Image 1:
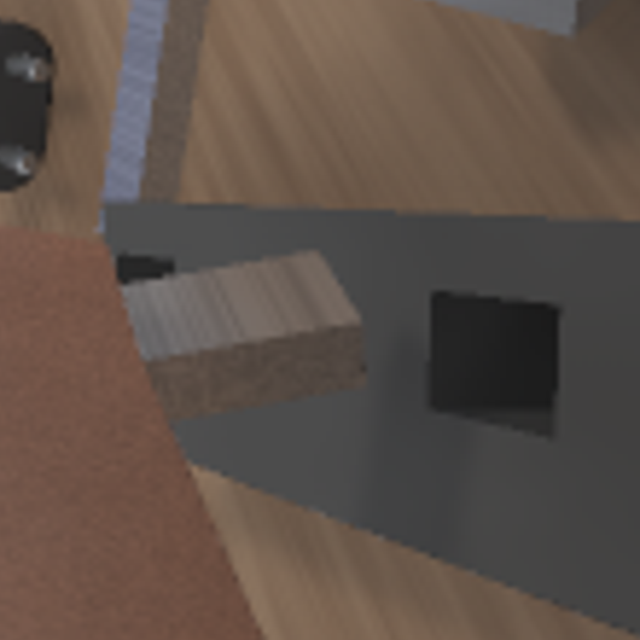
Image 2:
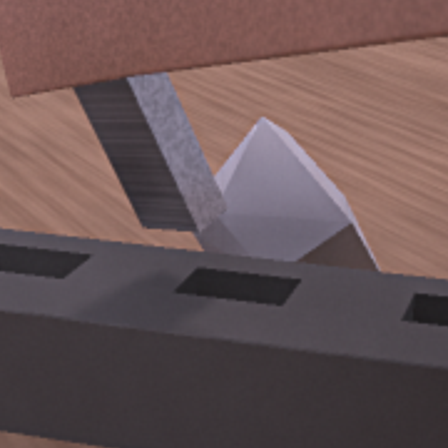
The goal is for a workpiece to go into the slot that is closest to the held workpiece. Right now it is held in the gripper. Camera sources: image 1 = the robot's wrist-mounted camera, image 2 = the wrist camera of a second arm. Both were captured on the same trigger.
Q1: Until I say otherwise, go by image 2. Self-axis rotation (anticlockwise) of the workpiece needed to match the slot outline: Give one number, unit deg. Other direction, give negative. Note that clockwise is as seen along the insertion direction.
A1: 24

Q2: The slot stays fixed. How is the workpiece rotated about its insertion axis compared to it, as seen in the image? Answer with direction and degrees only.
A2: clockwise 24 degrees

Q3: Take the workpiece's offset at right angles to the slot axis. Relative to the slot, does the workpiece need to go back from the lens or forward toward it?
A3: Forward toward the lens, 7 mm.

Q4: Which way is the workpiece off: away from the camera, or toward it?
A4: away

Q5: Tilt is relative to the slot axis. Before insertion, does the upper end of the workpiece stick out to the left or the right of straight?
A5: left

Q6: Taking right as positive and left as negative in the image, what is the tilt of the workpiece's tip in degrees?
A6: 22°

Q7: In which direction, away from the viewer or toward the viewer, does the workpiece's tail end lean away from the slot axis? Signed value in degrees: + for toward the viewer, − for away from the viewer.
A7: 7
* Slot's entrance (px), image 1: (489, 360)
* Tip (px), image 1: (341, 316)
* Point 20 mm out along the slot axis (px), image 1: (312, 355)
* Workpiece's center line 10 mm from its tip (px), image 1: (246, 333)
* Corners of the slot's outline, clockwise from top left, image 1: (432, 290), (560, 305), (555, 439), (427, 409)
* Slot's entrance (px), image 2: (238, 285)
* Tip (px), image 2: (184, 218)
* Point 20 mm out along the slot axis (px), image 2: (237, 174)
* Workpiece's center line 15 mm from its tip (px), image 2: (149, 143)
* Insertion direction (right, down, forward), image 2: [-0.02, 0.92, 0.39]
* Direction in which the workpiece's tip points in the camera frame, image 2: [0.33, 0.80, 0.50]
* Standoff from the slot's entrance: 10 mm
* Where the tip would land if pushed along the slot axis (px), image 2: (186, 272)
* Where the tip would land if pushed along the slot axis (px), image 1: (425, 319)

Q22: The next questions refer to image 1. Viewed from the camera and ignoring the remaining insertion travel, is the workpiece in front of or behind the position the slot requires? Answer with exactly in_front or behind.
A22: behind

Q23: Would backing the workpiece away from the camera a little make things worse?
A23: Yes

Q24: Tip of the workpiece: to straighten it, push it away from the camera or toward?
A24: Away

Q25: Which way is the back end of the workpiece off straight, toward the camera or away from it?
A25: Away from the camera, by 19°.
